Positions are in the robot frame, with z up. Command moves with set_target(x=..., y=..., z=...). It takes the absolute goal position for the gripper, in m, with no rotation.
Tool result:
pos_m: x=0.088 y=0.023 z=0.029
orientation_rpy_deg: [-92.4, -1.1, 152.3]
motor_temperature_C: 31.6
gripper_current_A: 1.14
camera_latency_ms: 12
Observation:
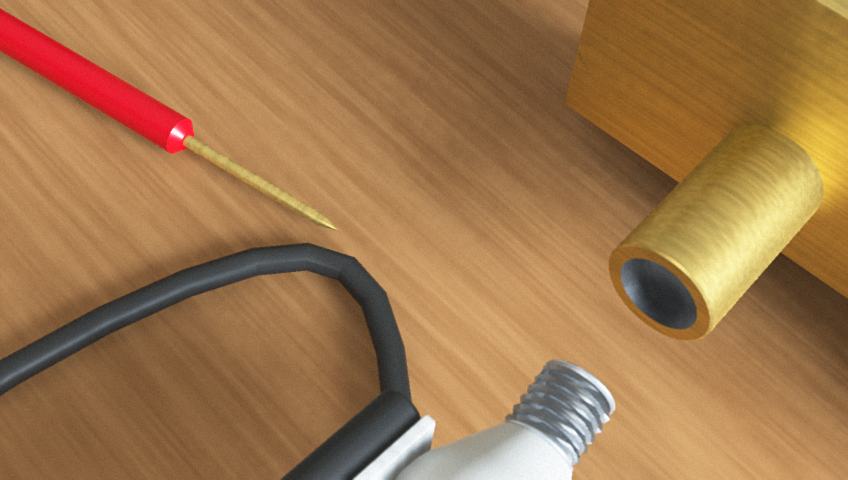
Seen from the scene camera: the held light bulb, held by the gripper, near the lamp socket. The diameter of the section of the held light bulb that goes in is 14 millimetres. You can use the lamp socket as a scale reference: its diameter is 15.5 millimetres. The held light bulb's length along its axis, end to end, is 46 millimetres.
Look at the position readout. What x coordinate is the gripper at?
0.088
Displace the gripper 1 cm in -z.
set_target(x=0.088, y=0.023, z=0.019)
